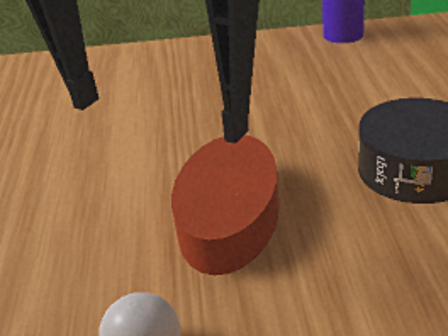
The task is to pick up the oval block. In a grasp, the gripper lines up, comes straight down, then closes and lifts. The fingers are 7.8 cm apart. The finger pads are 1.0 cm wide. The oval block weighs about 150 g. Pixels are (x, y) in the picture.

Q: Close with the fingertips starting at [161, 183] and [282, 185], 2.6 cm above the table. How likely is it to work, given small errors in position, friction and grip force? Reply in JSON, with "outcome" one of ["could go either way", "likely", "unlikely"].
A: {"outcome": "could go either way"}
